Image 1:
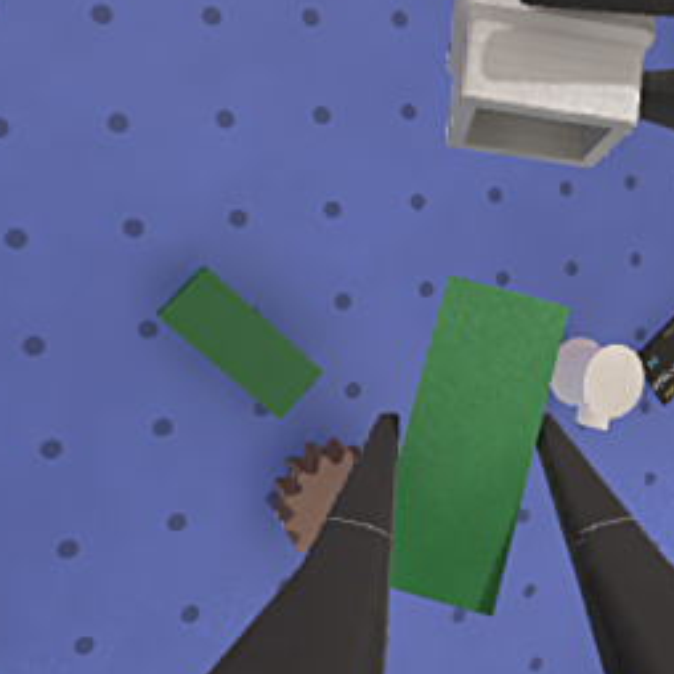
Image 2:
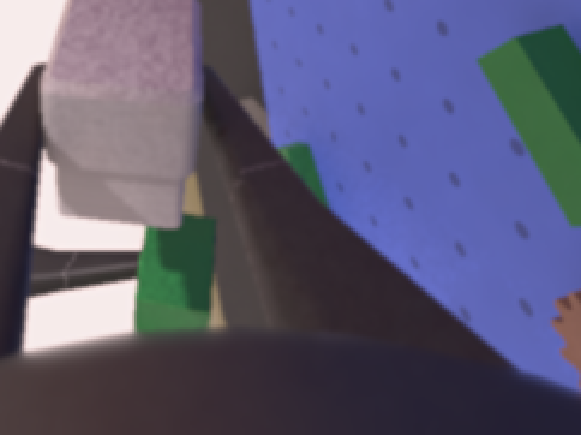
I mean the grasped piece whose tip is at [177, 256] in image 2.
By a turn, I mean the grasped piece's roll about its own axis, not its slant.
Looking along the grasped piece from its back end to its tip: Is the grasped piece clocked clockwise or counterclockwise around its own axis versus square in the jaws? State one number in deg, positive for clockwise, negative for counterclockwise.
0
